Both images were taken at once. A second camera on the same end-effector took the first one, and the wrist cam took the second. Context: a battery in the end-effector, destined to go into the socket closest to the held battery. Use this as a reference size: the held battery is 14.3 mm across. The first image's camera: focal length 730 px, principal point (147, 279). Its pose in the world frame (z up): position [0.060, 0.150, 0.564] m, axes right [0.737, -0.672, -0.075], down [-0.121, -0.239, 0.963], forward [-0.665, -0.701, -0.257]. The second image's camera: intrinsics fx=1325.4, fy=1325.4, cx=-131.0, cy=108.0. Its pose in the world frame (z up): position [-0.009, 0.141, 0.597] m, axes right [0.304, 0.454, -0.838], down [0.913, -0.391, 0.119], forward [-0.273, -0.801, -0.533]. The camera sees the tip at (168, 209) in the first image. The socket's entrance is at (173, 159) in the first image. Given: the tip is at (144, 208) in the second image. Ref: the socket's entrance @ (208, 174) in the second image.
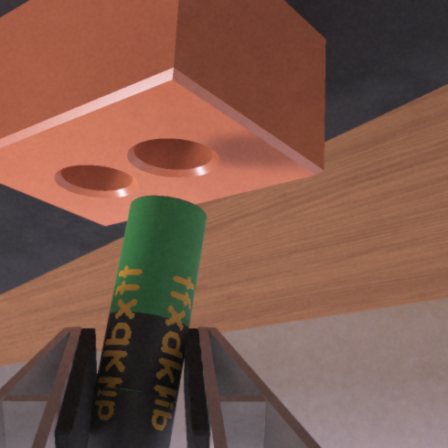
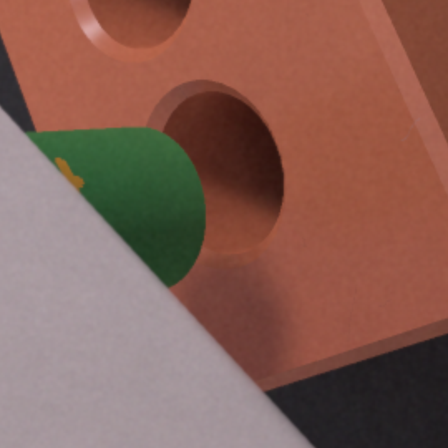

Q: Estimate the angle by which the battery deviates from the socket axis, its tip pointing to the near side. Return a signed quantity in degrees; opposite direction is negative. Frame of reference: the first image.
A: -1
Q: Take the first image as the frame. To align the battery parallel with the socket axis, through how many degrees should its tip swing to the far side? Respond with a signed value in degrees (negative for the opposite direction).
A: -1
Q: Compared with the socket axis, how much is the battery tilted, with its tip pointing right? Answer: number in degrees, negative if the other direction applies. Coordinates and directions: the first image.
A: 6
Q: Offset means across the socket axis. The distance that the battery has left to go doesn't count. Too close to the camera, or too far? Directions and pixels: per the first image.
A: Too close.
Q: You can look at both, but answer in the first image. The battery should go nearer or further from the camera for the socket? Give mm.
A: Further, 3.7 mm.
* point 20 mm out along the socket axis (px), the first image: (166, 258)
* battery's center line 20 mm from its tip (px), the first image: (150, 314)
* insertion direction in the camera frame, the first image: [0.07, -0.96, 0.26]
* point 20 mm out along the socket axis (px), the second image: (44, 209)
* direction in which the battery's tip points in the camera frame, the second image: [0.82, -0.03, 0.57]
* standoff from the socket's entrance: 11.8 mm
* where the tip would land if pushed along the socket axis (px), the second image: (238, 188)
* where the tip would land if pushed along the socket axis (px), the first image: (173, 150)
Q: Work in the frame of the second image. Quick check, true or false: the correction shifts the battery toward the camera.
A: False
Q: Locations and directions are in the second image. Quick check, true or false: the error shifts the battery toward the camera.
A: True
